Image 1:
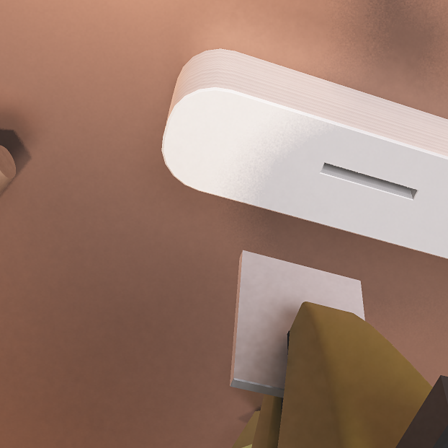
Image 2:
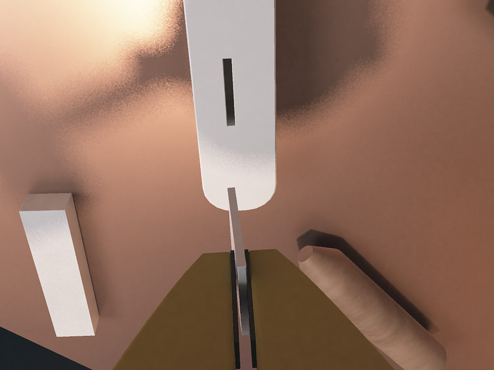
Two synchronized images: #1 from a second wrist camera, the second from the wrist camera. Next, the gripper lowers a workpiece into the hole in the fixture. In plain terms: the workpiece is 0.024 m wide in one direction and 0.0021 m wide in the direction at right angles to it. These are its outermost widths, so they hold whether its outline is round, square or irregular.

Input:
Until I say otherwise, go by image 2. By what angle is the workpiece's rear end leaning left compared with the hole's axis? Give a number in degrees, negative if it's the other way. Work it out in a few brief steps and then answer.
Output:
Leading end at (233, 220)
30 mm back along its center line: (243, 296)
If it were straight, that would be at (237, 297)
The difference has a component of 6.3 px right
At about 4.09 px/mm, that's 6.3 / 4.09 = 1.5 mm
Its rear end leans asin(1.5 / 30) = 3° that way, so its leading end points left
Final answer: -3

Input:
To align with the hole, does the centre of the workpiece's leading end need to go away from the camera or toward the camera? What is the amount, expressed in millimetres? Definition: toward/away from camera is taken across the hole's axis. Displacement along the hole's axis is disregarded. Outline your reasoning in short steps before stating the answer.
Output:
Image 2: leading end at (233, 220), hole at (229, 93)
Image 1: leading end at (300, 268), hole at (369, 181)
Let g be the gap along the axis, d the offset away from image 2's camera, and s the offset to the right in image 2
s ≈ -0.9 mm
In image 2 it looks 36.5 mm out along the axis: 0.42 g + 0.91 d + 0.01 s = 36.5
In image 1 it looks 13.8 mm out along the axis: 0.53 g - 0.45 d + 0.72 s = 13.8
Solving: g = 44.1 mm, d = 19.8 mm
Final answer: 19.8 mm toward

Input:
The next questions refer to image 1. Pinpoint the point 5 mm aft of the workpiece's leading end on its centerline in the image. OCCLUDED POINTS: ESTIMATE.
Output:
(301, 286)

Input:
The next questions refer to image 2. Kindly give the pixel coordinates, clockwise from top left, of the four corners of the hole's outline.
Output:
(222, 59), (231, 58), (235, 125), (227, 126)

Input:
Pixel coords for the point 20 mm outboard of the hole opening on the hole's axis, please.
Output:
(231, 121)

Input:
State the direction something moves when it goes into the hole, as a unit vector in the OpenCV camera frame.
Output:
[-0.05, -0.57, 0.82]

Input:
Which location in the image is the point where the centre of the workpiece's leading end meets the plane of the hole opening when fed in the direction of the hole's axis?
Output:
(229, 144)

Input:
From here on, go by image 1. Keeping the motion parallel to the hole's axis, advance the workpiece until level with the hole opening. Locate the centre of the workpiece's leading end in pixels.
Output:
(295, 155)

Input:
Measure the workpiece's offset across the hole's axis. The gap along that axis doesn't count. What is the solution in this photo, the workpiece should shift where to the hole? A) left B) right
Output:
B

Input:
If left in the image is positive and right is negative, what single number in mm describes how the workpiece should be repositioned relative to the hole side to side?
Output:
-17.1 mm
